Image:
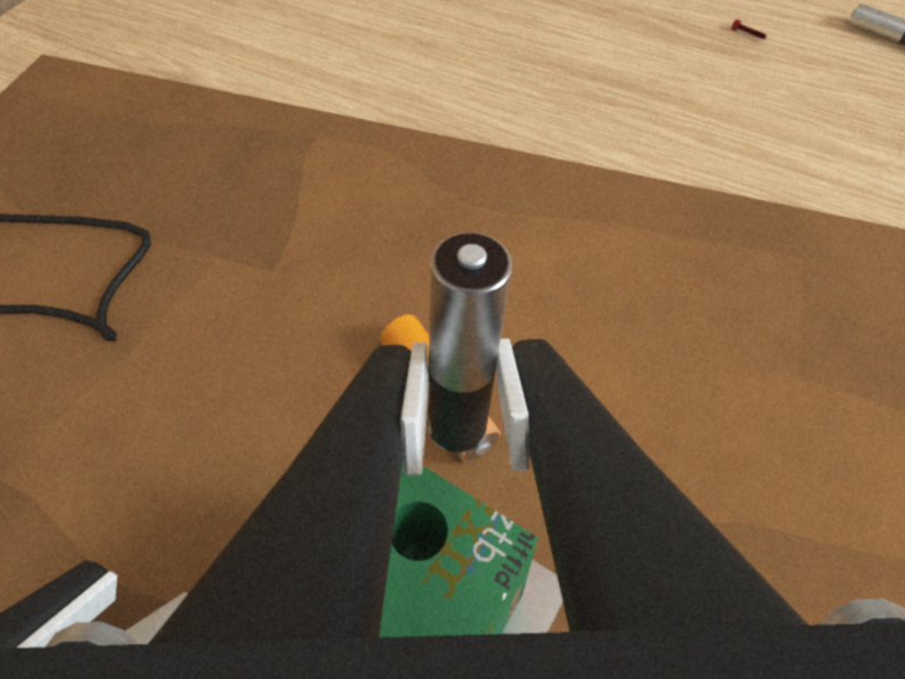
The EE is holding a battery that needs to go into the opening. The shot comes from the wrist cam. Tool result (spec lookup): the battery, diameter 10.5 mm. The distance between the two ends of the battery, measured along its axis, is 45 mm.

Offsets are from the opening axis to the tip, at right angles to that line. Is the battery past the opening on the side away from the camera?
Yes

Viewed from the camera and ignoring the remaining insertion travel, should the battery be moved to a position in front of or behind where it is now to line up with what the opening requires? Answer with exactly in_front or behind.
in_front

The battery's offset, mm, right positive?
8 mm

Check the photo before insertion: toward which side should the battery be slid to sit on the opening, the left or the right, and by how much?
The left, 8 mm

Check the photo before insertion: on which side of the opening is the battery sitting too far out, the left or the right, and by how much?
The right, 8 mm

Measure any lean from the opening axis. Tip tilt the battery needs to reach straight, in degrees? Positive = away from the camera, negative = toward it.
+2.3°

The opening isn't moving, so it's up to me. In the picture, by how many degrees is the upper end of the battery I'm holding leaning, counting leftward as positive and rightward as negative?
-2.5°

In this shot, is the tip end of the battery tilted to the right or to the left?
It's tilted to the left.

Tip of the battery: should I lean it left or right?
Right.
